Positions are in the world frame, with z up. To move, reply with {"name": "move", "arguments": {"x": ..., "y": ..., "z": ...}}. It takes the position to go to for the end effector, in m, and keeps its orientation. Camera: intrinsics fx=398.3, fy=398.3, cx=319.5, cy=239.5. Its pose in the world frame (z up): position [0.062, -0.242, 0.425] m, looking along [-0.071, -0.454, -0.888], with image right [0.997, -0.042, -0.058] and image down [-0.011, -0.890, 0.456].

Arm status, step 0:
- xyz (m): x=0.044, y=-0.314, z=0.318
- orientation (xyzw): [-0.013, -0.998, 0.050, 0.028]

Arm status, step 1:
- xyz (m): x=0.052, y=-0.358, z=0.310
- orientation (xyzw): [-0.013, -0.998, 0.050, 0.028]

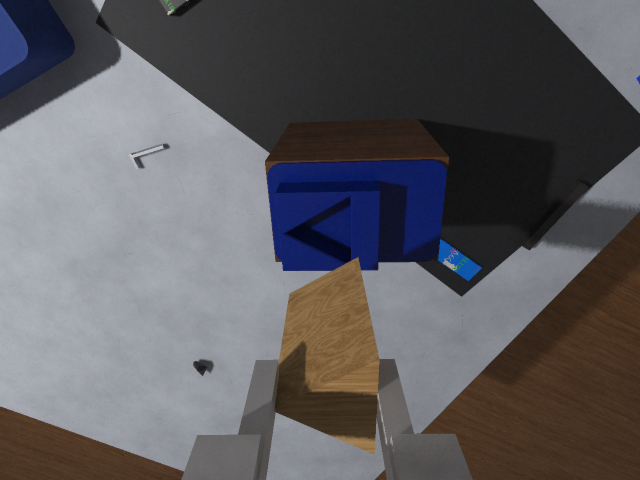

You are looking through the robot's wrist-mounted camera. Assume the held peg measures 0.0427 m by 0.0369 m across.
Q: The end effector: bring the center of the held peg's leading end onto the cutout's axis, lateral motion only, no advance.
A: {"name": "move", "arguments": {"x": 0.047, "y": -0.345, "z": 0.310}}
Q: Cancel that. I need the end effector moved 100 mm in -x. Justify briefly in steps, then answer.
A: Now at x=0.052, y=-0.358, z=0.310
Move by x=-0.100, y=0.000, z=0.000
x: 0.052 - 0.100 = -0.048
y: -0.358 + 0.000 = -0.358
z: 0.310 + 0.000 = 0.310
Answer: {"name": "move", "arguments": {"x": -0.048, "y": -0.358, "z": 0.310}}
